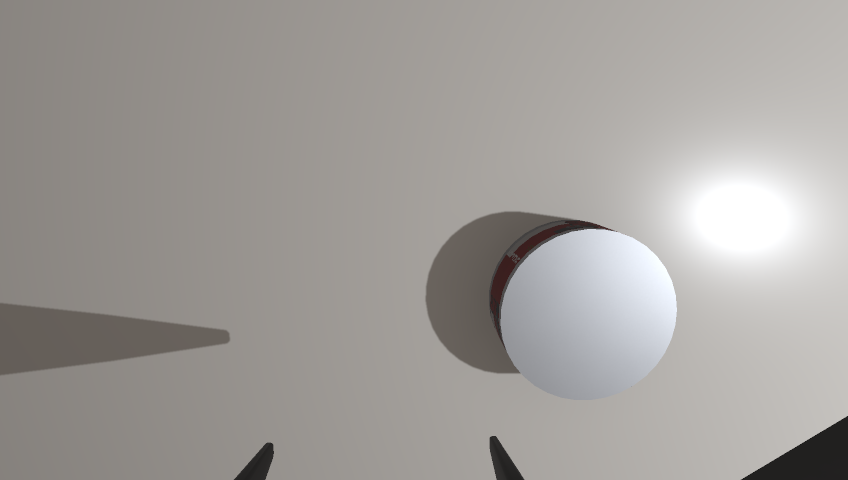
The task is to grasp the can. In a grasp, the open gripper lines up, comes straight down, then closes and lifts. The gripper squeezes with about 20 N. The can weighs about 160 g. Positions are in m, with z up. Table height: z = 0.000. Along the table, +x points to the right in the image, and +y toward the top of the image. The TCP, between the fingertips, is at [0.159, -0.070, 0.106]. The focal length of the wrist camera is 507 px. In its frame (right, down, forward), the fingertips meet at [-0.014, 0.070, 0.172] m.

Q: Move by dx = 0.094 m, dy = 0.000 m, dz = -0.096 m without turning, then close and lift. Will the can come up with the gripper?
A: No.

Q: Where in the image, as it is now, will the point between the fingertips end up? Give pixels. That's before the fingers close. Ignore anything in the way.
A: [568, 340]

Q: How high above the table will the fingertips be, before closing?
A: 0.010 m
